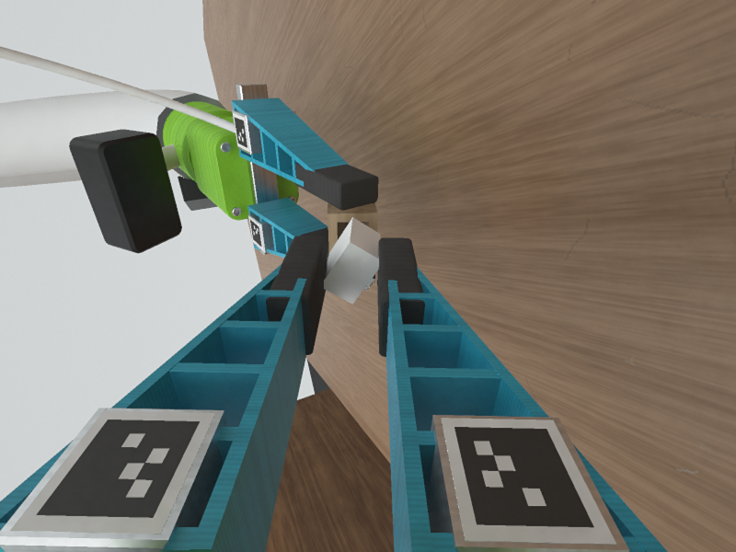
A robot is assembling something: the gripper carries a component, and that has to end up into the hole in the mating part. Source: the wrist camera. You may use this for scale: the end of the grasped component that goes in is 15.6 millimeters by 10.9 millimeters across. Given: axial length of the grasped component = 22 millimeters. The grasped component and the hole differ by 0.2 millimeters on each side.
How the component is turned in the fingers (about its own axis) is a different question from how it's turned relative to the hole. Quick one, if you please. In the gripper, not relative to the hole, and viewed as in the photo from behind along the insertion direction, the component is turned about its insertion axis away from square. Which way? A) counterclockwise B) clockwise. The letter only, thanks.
B
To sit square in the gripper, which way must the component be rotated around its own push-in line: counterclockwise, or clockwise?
It must be rotated counterclockwise, by 32 degrees.
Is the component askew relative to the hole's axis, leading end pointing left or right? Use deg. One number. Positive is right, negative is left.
+5
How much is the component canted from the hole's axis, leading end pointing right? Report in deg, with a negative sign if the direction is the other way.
+5
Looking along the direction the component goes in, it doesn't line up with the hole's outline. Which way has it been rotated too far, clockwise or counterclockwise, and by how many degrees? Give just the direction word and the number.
clockwise 32
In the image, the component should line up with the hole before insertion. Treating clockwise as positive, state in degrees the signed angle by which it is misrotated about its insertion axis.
+32°
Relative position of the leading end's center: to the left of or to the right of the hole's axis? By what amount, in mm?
0 mm
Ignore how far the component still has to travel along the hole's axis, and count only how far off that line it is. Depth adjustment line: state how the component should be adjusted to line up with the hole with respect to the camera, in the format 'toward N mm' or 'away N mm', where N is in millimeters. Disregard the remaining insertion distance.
away 3 mm
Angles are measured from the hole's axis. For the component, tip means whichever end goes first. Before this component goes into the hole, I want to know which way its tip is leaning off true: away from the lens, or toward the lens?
Away from the lens
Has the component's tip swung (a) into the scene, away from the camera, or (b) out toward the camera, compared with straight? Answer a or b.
a
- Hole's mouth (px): (352, 242)
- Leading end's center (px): (354, 243)
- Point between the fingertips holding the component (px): (352, 261)
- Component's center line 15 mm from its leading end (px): (352, 263)
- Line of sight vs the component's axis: 24 degrees
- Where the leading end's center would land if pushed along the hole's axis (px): (353, 233)
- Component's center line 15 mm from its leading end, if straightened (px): (357, 264)
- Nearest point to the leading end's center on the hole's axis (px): (354, 252)
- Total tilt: 6 degrees
